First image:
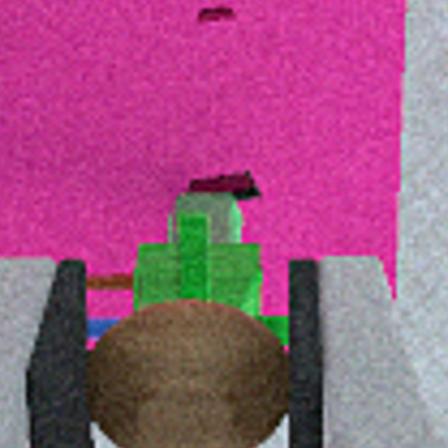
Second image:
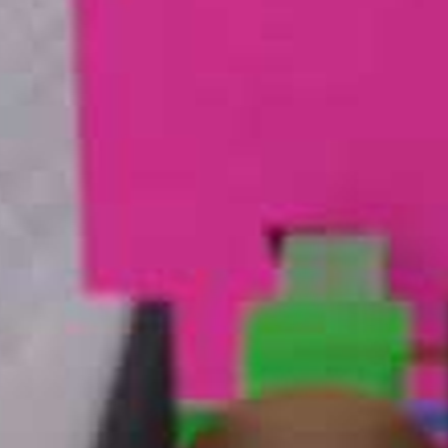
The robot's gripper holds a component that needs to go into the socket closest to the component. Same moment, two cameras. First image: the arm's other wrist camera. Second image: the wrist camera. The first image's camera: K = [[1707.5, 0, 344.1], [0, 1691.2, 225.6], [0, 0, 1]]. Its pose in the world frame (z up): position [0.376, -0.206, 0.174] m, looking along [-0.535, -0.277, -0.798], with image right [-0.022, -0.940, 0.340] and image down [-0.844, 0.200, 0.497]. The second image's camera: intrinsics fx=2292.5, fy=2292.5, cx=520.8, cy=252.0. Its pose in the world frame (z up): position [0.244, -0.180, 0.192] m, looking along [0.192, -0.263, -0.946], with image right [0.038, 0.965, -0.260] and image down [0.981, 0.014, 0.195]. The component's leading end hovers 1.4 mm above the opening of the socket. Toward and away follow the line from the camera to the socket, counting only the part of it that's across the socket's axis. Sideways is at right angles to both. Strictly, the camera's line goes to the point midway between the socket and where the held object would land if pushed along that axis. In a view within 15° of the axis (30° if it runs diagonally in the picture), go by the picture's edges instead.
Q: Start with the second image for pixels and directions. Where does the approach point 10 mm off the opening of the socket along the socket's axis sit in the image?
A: (272, 275)

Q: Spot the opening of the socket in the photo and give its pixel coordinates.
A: (316, 250)

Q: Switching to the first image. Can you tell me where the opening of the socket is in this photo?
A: (220, 190)

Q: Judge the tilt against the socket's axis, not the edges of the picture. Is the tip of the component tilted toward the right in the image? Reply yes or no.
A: yes

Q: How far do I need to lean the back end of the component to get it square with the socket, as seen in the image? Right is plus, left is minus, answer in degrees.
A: 11.6°

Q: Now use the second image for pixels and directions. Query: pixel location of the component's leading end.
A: (335, 247)

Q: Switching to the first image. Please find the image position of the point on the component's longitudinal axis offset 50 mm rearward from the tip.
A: (185, 420)

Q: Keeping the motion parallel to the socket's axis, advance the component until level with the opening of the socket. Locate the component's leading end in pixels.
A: (202, 198)

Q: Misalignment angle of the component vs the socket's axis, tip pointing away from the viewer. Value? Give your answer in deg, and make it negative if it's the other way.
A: +16.6

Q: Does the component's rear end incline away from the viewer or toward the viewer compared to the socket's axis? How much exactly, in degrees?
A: Toward, 16.6°

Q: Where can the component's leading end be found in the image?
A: (205, 204)

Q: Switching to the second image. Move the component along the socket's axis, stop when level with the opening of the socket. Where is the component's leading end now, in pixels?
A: (340, 244)

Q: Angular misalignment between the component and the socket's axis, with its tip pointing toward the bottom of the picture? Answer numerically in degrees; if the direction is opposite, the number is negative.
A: -17.5
